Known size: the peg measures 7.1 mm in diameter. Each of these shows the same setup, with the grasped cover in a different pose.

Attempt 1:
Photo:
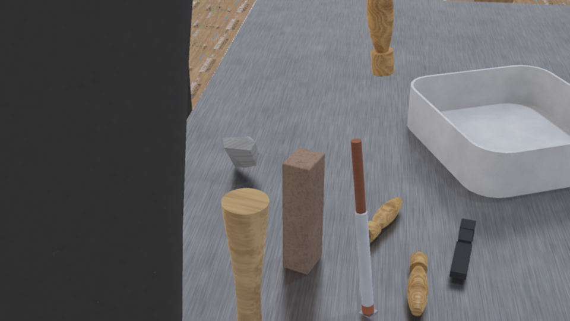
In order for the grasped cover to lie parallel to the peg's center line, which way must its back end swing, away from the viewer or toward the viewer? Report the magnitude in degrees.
away, 4°

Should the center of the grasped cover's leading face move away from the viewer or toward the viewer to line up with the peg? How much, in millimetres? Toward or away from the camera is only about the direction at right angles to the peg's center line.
away, 9.5 mm

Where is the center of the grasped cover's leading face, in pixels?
(383,72)

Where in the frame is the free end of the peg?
(356,140)

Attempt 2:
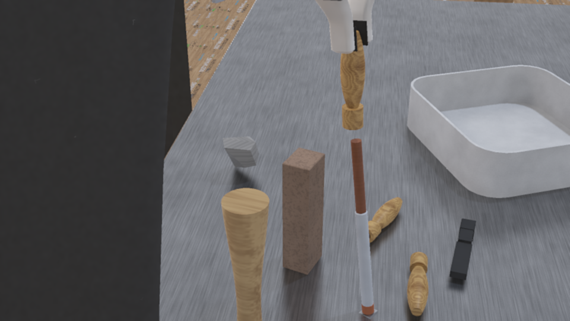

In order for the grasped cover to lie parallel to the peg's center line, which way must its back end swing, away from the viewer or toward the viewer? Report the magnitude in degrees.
away, 3°

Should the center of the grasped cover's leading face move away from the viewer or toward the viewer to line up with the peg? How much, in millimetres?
toward, 1.6 mm

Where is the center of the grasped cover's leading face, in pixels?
(352,126)

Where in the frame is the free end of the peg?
(356,140)

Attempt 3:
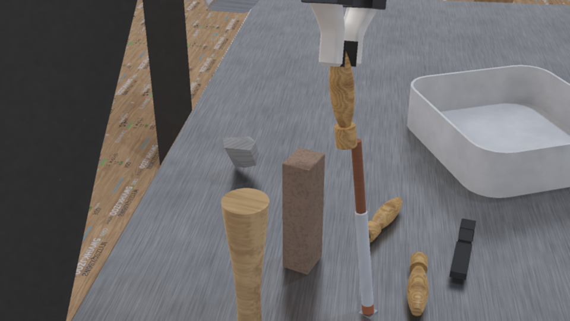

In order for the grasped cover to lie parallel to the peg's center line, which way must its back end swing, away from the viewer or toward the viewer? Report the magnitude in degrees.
toward, 1°

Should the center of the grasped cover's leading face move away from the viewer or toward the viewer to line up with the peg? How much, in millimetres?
away, 9.9 mm

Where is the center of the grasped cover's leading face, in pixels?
(346,145)

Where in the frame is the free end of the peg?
(356,140)

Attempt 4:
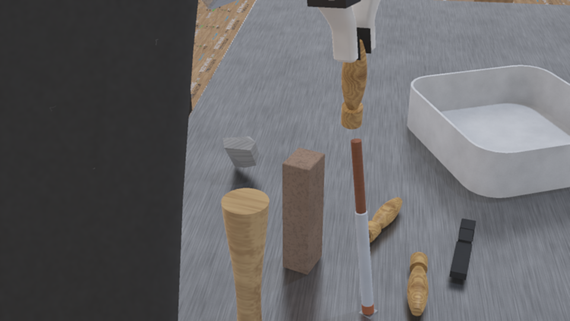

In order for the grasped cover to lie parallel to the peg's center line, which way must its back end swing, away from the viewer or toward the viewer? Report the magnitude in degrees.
away, 20°

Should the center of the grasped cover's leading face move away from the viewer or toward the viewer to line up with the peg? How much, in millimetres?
toward, 1.6 mm

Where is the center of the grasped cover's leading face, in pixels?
(351,122)

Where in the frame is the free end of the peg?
(356,140)

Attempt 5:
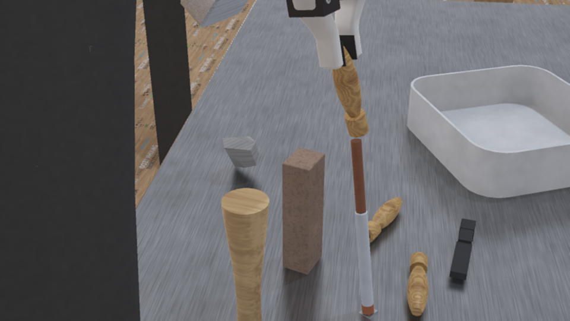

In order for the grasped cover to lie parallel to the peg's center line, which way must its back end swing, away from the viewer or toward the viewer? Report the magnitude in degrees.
away, 13°

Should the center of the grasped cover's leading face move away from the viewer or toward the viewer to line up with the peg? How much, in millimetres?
toward, 5.1 mm

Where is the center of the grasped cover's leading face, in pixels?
(358,131)

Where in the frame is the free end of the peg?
(356,140)

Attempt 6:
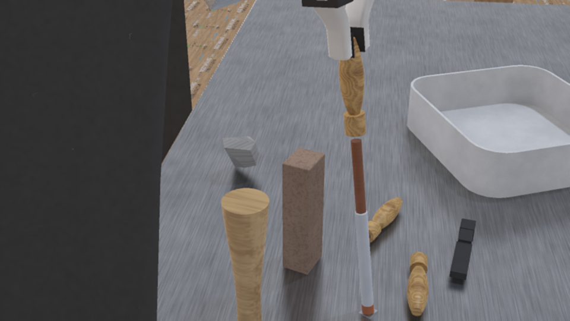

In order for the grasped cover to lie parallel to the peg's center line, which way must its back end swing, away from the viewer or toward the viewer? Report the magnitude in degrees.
0°

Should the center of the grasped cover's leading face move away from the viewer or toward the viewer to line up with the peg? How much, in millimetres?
0.0 mm

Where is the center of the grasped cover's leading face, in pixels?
(355,133)

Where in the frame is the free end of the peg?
(356,140)
